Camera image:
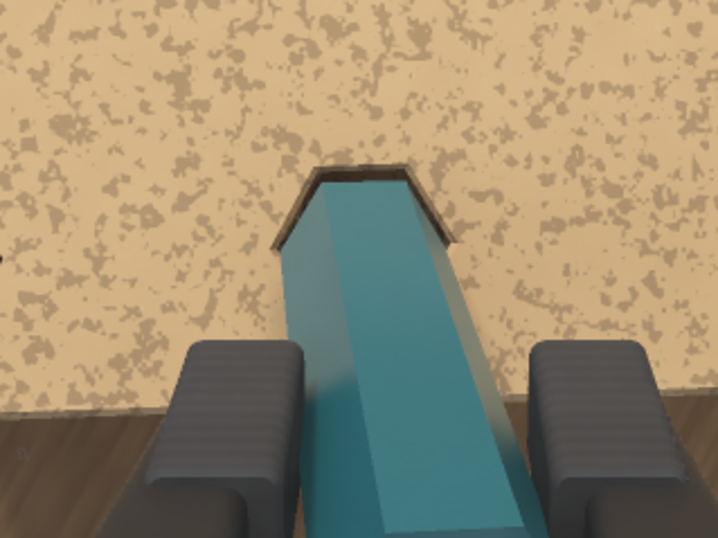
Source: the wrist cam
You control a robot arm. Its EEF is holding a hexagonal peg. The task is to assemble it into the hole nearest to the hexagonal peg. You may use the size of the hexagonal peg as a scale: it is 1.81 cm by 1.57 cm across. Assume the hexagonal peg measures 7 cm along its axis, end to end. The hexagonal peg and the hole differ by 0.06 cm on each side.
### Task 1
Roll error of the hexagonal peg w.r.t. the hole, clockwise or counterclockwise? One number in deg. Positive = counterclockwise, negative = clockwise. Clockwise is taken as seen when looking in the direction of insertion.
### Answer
-2
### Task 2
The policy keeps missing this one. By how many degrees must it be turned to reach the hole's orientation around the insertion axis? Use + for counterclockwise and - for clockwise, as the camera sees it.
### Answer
2°
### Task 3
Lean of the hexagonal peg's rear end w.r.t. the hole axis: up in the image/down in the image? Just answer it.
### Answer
down
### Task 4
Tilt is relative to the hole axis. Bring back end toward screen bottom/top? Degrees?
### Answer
Toward screen top, 15°
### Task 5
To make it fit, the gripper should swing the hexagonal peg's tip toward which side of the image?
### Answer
Right
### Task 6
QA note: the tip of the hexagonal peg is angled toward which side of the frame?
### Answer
Left
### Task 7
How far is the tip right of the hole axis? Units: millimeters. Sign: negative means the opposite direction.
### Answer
0
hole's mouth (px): (363, 246)
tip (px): (363, 249)
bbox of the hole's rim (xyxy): [281, 169, 445, 323]
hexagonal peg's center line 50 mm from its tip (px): (416, 479)
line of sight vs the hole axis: 6°
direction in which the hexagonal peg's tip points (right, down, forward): [-0.12, -0.28, 0.95]
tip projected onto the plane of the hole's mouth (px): (364, 246)
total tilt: 16°
